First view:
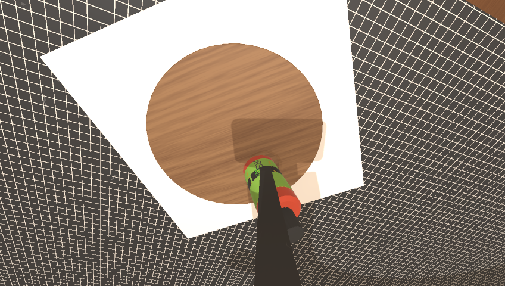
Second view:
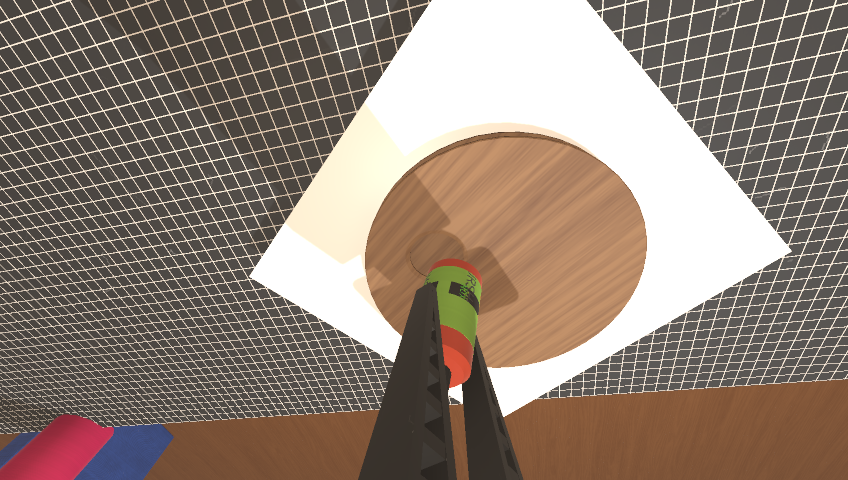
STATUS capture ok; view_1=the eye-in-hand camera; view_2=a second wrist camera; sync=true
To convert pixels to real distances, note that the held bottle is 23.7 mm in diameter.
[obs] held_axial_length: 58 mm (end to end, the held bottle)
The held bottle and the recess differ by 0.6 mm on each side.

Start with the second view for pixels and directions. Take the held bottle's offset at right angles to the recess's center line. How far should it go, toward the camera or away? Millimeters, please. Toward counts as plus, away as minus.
+2.7 mm
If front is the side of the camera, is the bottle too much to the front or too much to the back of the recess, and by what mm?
Too much to the back, 2.7 mm.
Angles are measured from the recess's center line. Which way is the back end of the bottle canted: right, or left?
It's canted left.
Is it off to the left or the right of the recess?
right
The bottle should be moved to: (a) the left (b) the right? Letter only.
a
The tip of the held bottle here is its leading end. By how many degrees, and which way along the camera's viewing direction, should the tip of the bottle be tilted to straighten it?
5.6° away from the camera
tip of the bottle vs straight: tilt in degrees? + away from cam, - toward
-5.6°
